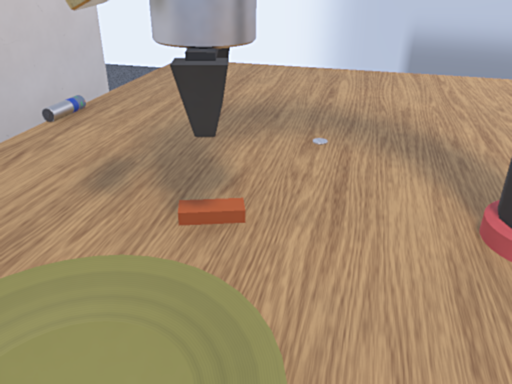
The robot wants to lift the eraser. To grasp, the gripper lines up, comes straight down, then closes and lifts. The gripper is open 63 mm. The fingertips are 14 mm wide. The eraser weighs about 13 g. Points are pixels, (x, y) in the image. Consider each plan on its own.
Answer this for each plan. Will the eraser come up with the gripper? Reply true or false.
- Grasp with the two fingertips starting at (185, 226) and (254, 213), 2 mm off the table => false
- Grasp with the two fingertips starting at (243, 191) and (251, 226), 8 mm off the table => true
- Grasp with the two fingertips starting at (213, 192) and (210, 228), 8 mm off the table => true
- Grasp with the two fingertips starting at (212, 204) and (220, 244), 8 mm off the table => false
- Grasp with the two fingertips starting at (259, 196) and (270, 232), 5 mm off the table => false
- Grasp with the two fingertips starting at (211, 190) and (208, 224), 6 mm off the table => true
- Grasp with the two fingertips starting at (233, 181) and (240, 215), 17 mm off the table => false
